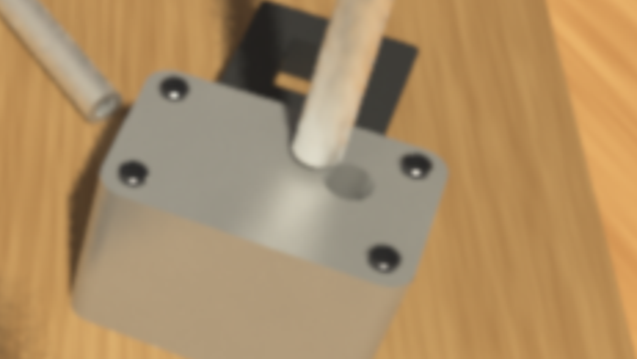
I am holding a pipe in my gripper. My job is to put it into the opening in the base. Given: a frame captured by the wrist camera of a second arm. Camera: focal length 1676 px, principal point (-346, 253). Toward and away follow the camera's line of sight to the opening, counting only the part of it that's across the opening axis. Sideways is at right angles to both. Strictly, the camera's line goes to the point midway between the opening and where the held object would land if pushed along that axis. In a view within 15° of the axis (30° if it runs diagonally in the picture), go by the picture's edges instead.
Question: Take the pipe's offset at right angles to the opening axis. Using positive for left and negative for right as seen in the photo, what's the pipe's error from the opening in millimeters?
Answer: +6.7 mm
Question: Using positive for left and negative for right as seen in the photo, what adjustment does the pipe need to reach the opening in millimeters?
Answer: -6.7 mm
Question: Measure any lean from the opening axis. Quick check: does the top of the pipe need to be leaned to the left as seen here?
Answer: No.
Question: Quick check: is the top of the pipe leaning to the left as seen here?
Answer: Yes.
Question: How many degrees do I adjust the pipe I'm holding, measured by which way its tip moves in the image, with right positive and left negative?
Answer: -3°
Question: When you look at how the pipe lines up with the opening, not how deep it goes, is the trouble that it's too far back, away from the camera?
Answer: Yes
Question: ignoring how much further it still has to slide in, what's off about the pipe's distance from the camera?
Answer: it's too far
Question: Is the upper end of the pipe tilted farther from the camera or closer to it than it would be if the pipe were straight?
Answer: farther
